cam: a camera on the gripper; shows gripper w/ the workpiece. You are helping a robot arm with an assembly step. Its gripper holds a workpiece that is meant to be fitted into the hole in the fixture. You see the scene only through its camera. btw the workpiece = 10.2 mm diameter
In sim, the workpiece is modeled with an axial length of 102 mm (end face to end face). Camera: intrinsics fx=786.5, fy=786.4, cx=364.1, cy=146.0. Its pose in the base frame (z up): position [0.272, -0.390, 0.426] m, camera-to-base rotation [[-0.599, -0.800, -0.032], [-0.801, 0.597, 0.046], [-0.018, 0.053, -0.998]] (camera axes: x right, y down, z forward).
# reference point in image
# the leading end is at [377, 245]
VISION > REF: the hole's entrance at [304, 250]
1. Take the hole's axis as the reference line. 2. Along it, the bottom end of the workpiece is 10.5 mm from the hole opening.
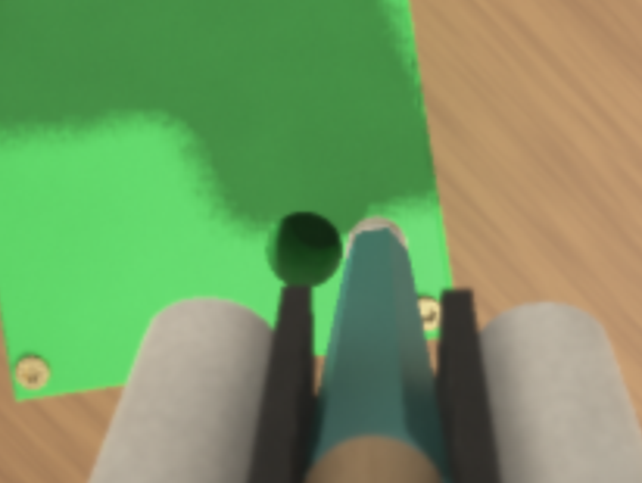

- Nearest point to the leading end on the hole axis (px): [298, 261]
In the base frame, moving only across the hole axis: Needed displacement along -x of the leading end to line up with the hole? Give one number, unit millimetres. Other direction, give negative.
-5.9
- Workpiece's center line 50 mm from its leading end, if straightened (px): [376, 328]
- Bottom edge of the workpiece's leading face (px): [377, 269]
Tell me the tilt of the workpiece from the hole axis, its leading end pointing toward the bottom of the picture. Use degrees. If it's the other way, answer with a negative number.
0
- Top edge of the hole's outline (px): [304, 211]
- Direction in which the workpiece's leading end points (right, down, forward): [0.02, -0.05, 1.00]
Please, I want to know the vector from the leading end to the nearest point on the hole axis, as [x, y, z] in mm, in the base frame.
[5.9, 12.5, 0.0]
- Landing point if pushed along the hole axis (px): [377, 235]
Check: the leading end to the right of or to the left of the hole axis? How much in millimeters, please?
Right, 13.5 mm
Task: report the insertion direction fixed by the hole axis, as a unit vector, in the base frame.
[0.00, 0.00, -1.00]
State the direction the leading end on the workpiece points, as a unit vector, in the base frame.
[0.00, 0.00, -1.00]
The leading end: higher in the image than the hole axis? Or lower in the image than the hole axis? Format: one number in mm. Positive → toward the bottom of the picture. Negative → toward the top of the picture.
-2.8
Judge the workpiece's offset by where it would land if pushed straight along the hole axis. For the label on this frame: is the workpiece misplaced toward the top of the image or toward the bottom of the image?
Top
